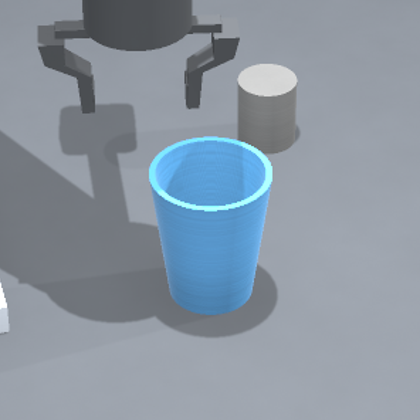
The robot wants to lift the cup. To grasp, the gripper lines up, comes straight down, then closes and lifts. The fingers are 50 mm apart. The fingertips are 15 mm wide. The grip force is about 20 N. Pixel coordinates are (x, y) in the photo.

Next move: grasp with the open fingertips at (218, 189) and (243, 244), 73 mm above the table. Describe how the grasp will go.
It's held firmly, and lifts cleanly.
